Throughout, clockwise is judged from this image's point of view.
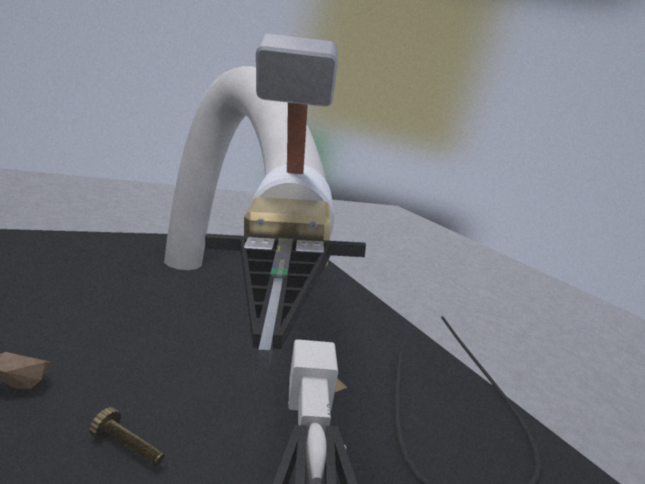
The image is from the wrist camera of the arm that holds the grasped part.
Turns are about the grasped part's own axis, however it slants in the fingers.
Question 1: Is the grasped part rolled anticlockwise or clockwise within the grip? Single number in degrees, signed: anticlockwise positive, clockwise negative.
-5

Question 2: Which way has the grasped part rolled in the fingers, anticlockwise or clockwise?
Clockwise
